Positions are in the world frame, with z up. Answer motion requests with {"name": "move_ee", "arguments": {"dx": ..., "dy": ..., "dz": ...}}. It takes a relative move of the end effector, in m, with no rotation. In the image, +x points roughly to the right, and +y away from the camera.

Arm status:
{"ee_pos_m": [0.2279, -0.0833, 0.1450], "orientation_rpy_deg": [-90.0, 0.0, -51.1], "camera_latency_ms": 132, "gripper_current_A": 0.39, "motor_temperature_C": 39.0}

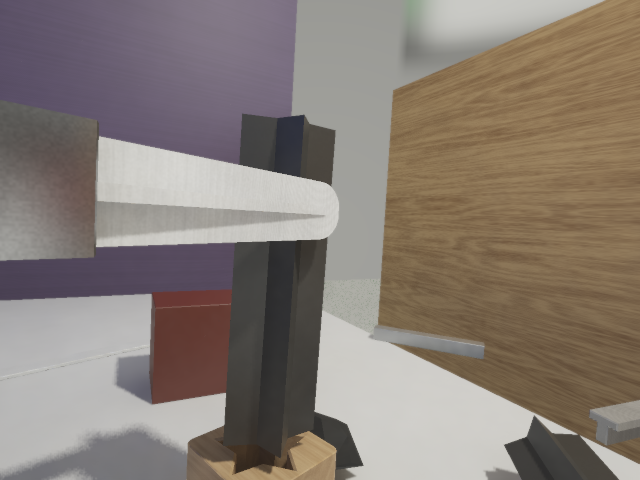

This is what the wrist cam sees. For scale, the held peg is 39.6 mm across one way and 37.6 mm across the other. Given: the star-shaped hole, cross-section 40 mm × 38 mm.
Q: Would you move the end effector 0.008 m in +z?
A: {"name": "move_ee", "arguments": {"dx": 0.0000, "dy": 0.0000, "dz": 0.0080}}
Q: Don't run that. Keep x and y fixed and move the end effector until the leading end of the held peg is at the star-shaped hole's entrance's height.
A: {"name": "move_ee", "arguments": {"dx": 0.0000, "dy": 0.0000, "dz": -0.0086}}
